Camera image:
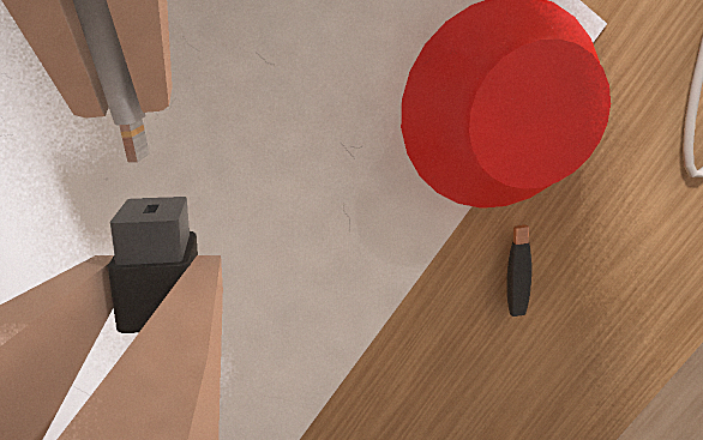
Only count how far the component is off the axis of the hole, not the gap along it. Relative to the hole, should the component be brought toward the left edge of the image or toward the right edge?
It should be brought toward the right edge.
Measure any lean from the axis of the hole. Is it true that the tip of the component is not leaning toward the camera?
Yes
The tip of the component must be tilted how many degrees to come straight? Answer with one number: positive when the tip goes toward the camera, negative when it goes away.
+4°
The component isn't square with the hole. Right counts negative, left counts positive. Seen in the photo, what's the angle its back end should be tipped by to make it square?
-6°
